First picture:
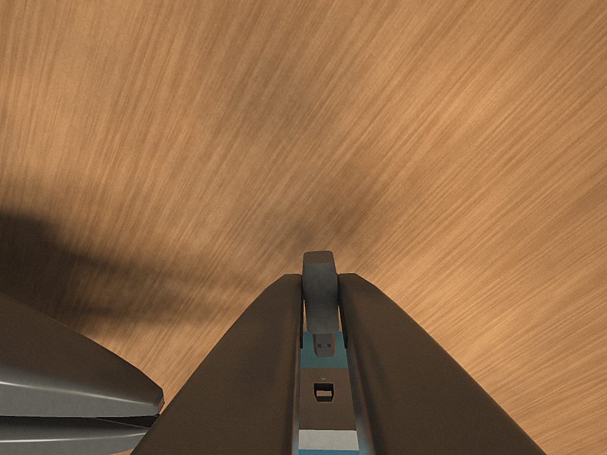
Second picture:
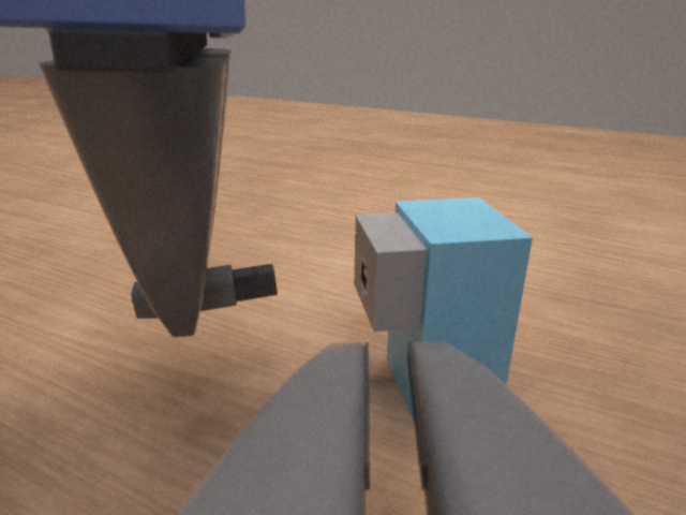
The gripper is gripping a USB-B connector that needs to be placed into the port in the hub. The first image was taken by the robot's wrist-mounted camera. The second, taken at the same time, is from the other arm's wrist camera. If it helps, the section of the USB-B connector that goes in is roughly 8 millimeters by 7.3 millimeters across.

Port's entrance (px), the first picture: (323, 392)
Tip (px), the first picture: (324, 349)
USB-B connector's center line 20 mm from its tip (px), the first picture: (321, 306)
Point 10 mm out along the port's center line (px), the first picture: (324, 376)
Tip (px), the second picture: (275, 278)
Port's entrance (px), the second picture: (364, 274)
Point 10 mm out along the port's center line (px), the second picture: (332, 277)
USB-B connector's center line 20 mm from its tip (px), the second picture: (206, 289)
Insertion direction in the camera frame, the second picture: [0.98, -0.06, 0.18]
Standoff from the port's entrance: 27.2 mm
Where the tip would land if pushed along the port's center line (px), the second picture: (364, 272)
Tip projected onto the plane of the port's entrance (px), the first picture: (324, 394)
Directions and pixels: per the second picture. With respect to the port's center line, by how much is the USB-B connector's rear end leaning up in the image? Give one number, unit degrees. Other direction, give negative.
-5
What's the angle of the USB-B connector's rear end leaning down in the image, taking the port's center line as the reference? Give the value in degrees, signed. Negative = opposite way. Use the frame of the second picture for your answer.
5
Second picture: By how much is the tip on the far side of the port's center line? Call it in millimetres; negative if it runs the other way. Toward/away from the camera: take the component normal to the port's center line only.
-0.4
